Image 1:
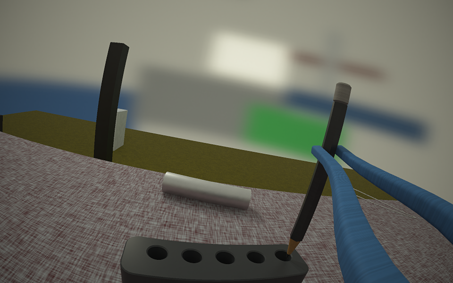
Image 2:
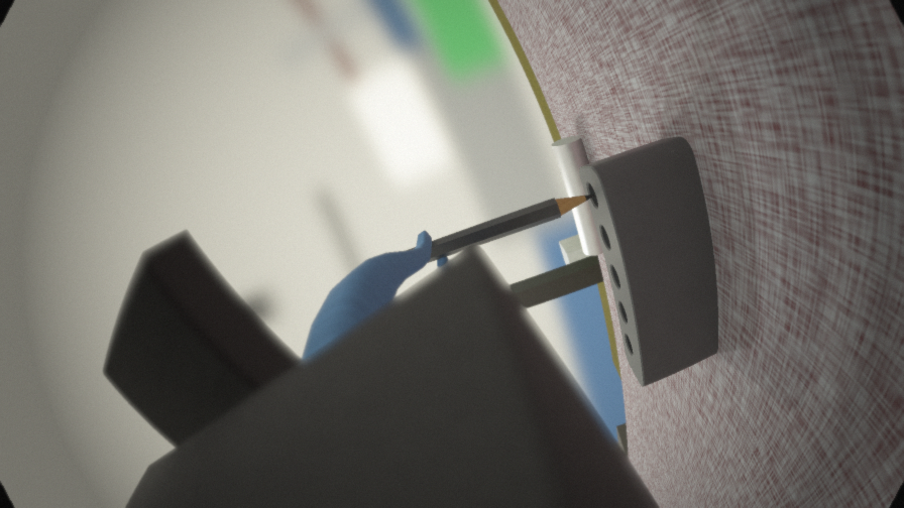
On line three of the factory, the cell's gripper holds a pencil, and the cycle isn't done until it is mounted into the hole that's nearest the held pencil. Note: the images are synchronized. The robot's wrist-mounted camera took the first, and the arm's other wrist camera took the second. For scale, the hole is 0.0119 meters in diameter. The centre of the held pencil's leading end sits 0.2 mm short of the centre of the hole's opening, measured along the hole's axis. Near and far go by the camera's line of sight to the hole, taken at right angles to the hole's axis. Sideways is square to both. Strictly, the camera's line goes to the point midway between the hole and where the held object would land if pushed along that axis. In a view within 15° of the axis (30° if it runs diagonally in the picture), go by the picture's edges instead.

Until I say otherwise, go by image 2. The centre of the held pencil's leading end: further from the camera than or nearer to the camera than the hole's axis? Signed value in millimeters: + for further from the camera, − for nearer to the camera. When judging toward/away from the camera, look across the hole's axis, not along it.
-4

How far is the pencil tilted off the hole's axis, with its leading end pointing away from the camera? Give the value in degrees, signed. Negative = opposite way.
0

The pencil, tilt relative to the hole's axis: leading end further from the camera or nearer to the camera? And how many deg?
0 deg

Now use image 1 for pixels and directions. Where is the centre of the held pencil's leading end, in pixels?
(286,258)

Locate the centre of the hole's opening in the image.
(283,255)

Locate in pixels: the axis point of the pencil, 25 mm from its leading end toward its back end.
(300,228)

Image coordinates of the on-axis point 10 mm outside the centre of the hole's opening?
(288,244)

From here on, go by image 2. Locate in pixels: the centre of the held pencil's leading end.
(593,195)

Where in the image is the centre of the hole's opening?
(592,195)

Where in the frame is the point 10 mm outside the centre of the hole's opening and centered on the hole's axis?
(572,202)

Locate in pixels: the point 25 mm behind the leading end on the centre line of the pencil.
(542,212)

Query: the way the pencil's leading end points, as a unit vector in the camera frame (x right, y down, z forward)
[0.92, -0.32, -0.23]

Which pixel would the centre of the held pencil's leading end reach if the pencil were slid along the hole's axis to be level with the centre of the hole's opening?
(594,195)

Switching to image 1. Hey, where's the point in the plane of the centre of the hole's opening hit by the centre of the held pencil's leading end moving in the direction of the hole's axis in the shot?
(286,258)
